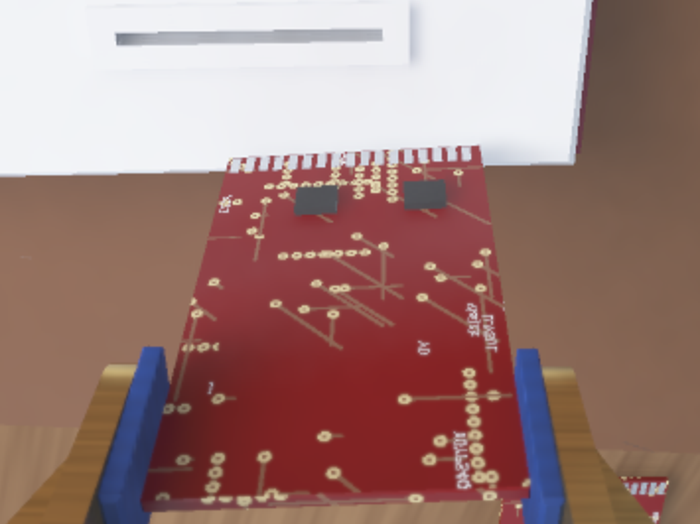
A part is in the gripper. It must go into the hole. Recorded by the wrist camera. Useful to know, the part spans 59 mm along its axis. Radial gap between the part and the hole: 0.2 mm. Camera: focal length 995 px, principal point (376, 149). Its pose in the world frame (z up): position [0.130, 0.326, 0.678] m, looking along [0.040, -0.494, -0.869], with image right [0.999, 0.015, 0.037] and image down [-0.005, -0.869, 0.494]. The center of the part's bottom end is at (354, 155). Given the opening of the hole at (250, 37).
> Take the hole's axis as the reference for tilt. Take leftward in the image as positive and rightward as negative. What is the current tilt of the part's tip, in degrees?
-3°

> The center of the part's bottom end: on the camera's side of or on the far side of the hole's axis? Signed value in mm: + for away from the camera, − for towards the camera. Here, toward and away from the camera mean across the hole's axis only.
+16.1

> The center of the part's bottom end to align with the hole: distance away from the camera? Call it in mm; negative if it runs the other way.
-16.1

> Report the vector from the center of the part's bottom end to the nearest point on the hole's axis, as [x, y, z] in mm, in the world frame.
[-13.9, 17.2, 0.0]

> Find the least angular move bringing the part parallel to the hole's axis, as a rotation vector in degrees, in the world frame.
[-2, 3, 0]

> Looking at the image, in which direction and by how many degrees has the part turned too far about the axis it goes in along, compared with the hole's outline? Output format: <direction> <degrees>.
counterclockwise 4

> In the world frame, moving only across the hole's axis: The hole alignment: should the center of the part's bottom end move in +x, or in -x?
-x

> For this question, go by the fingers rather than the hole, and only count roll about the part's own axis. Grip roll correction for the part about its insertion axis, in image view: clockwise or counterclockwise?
clockwise

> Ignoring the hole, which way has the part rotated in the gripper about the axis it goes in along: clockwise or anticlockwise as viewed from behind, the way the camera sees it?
anticlockwise

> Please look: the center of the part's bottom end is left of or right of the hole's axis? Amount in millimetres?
Right, 15.1 mm

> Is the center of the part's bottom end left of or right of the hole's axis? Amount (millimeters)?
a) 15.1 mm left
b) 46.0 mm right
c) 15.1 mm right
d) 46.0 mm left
c

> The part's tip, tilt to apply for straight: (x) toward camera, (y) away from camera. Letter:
y

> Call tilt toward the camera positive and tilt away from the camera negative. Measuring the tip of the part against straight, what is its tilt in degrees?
+2°
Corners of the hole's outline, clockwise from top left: (114, 32), (383, 28), (383, 41), (116, 46)
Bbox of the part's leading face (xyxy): [229, 144, 479, 166]
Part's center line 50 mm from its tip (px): (338, 424)
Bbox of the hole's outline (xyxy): [114, 28, 383, 46]
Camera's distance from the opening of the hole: 13.4 cm
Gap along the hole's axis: 1.9 mm
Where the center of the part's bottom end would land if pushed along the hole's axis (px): (353, 148)
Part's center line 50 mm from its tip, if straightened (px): (363, 413)
